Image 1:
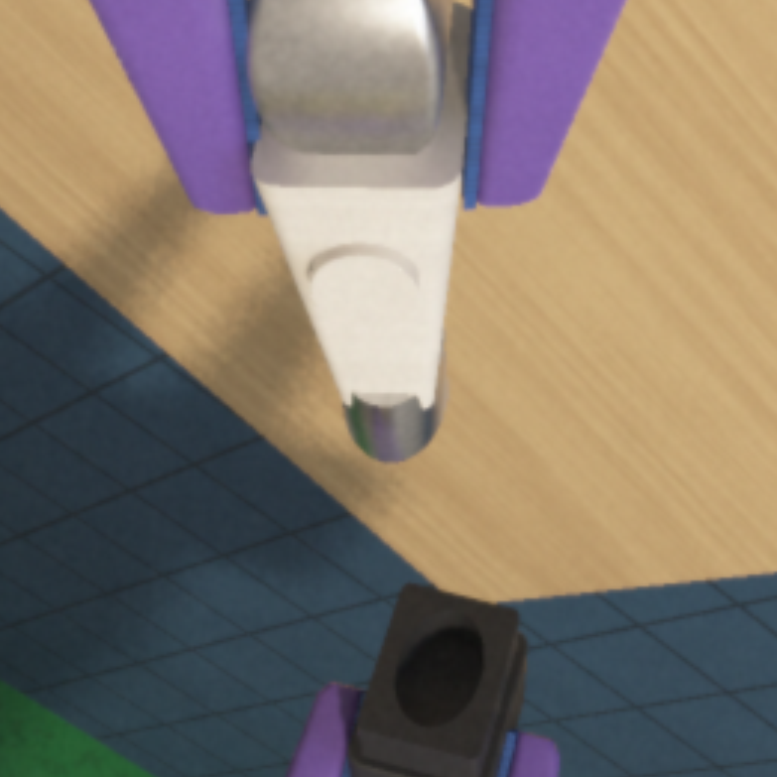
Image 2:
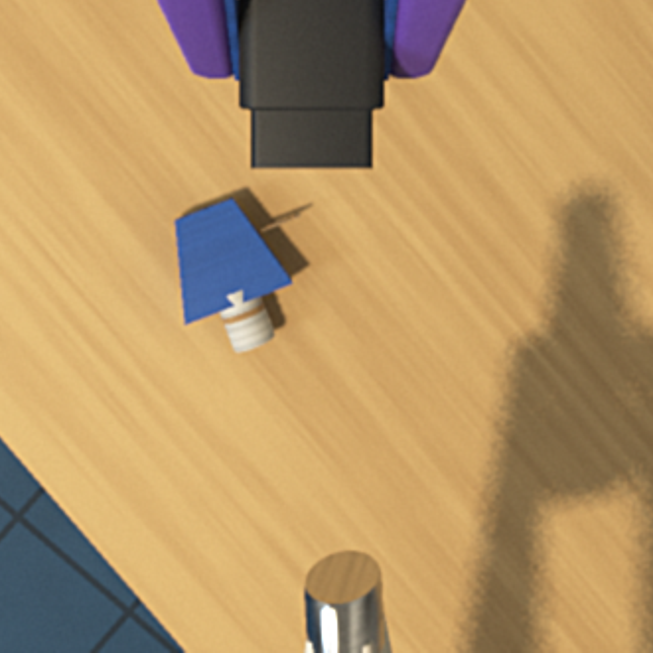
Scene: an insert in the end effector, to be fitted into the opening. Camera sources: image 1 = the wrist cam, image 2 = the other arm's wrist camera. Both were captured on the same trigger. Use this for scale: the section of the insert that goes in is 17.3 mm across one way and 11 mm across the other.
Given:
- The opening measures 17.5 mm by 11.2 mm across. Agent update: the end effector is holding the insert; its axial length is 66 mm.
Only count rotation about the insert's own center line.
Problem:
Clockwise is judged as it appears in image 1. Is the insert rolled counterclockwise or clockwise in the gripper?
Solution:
Clockwise
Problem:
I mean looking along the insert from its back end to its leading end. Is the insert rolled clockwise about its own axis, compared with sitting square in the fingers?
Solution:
Yes
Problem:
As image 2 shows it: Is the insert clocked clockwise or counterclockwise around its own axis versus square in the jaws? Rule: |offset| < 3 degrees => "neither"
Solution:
Counterclockwise
